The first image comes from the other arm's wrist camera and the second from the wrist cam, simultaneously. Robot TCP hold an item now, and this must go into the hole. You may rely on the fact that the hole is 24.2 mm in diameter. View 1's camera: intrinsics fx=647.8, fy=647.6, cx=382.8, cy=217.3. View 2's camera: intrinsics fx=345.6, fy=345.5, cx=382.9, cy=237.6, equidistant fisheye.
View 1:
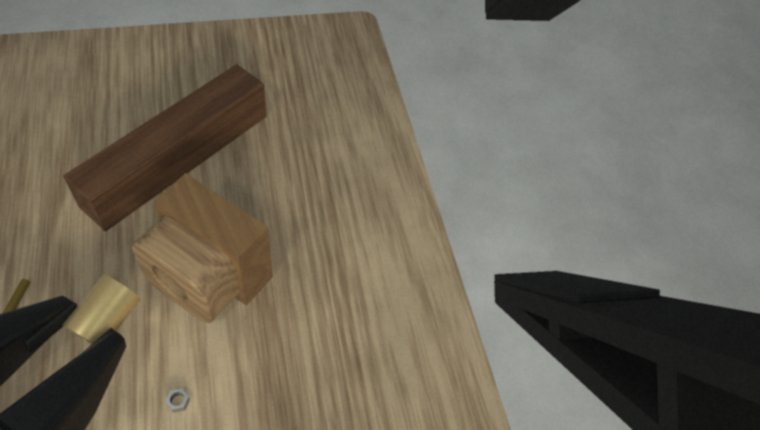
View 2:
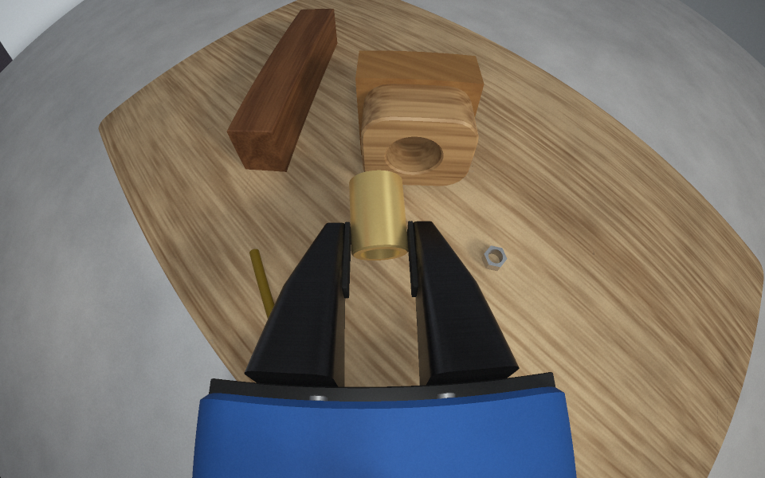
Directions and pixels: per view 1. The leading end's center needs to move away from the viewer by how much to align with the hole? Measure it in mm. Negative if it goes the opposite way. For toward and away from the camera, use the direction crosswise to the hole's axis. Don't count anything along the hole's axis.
-7
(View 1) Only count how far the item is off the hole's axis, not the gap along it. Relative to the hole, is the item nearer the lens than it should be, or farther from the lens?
Farther
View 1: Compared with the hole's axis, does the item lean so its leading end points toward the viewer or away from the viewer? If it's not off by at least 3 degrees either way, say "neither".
toward
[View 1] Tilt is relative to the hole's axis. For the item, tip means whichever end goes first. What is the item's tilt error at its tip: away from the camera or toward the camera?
The tip is off by 6° toward the camera.
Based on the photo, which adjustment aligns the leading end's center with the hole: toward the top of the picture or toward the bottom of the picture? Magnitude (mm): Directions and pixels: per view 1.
down, 15 mm
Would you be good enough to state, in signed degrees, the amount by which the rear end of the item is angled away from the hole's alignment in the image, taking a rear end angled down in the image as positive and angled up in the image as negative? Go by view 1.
+9°
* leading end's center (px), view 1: (122, 287)
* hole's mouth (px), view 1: (168, 283)
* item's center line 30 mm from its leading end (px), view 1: (82, 338)
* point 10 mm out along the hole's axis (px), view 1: (154, 297)
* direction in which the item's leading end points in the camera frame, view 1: [0.49, -0.78, 0.39]
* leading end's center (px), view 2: (375, 182)
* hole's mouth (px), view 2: (413, 156)
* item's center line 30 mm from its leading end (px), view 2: (380, 254)
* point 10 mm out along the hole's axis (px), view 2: (414, 175)
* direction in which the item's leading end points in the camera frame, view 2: [-0.07, -0.96, 0.29]
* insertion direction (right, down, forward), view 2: [0.02, -0.89, 0.45]
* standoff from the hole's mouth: 15 mm
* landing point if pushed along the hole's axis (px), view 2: (376, 154)
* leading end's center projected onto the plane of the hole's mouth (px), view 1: (144, 266)
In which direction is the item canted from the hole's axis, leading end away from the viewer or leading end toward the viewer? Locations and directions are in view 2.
toward
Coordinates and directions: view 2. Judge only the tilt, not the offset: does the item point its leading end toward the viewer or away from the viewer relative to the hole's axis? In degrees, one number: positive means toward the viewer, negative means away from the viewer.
10
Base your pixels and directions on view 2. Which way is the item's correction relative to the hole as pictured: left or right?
Right
